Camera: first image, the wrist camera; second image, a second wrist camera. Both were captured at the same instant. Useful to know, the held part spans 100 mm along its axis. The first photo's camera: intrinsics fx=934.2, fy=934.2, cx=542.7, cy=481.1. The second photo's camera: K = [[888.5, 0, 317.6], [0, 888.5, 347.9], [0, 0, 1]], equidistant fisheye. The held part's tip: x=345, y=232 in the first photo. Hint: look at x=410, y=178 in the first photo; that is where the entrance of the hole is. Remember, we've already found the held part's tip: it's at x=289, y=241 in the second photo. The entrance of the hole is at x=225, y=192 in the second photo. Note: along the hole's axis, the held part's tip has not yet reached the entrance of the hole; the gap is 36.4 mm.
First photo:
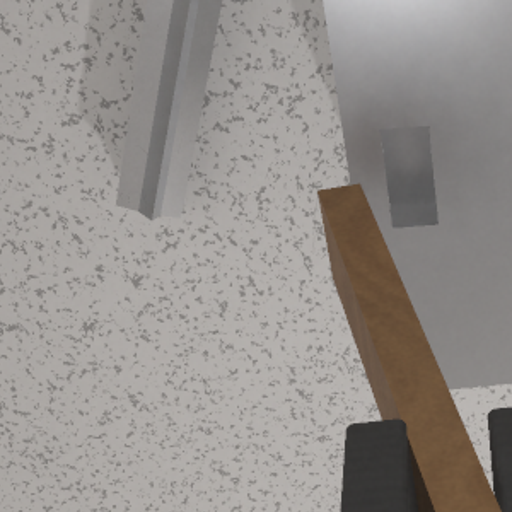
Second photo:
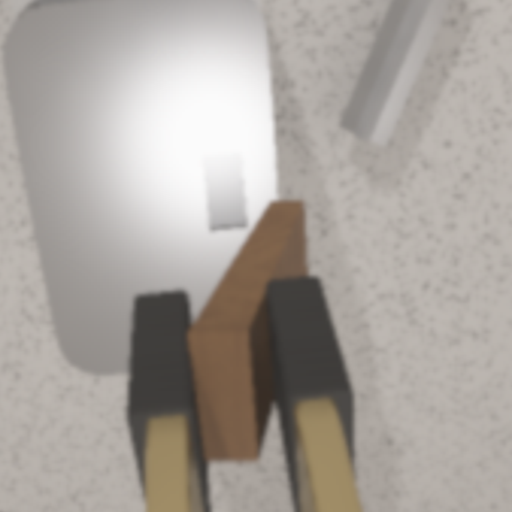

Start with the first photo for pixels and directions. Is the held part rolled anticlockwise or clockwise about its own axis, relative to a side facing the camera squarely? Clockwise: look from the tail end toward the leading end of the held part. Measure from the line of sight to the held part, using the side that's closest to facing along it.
Clockwise

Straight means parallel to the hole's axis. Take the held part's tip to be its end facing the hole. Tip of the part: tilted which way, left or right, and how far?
13° to the left

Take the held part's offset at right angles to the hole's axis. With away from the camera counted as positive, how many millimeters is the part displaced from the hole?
2.2 mm

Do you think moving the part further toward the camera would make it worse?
No

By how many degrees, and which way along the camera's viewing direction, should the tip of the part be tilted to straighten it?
12° away from the camera

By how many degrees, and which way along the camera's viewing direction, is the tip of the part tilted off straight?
12° toward the camera

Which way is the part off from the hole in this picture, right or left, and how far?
Left, 14.7 mm

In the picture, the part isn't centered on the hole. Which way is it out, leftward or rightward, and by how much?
Leftward, 14.7 mm
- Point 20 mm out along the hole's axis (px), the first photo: x=412, y=203
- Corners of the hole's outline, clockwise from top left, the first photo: x=379, y=129, x=428, y=125, x=438, y=224, x=392, y=228
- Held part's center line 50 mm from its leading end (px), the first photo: x=400, y=374
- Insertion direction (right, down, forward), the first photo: [-0.14, -0.55, 0.82]
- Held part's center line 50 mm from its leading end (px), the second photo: x=265, y=299
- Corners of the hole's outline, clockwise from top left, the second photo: x=201, y=155, x=242, y=151, x=248, y=227, x=208, y=231
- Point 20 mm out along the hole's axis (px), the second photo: x=228, y=220
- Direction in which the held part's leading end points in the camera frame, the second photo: [0.07, -0.35, 0.93]
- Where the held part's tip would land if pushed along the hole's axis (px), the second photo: x=275, y=186
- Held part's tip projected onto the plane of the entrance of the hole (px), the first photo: x=350, y=183
